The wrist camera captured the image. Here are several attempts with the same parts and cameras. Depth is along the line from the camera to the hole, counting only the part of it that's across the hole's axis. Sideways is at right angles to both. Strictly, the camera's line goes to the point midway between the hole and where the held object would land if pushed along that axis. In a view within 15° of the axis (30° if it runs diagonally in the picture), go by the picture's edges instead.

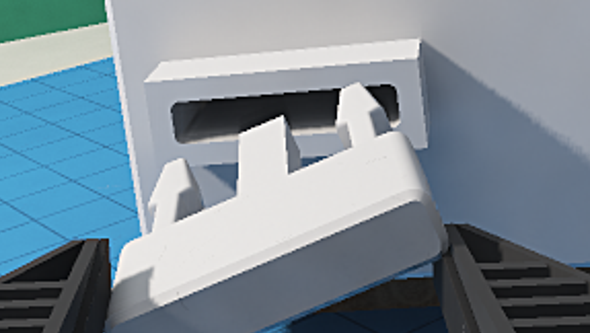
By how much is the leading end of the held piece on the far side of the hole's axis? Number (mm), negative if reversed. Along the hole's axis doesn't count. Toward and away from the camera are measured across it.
-0.3
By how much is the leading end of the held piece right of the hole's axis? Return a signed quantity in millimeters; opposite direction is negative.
-0.2
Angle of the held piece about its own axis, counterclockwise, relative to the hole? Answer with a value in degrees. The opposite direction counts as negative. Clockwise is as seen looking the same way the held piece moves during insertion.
16
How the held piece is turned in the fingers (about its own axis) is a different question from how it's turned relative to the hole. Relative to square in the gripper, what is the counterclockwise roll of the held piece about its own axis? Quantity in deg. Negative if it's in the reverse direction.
22
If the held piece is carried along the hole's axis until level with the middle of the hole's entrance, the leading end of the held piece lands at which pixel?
(283, 112)

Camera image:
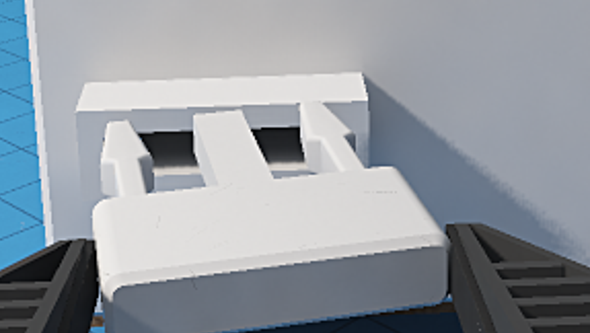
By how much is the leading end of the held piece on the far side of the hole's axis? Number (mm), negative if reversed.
-5.6
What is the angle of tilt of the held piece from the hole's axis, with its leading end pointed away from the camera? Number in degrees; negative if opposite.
1
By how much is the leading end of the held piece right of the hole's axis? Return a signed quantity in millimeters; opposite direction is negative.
-1.2
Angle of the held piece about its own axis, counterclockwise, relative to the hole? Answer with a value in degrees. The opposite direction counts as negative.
0
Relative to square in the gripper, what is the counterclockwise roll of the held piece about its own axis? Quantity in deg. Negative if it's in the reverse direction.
0
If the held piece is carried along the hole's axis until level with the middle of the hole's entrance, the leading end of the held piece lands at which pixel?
(218, 117)
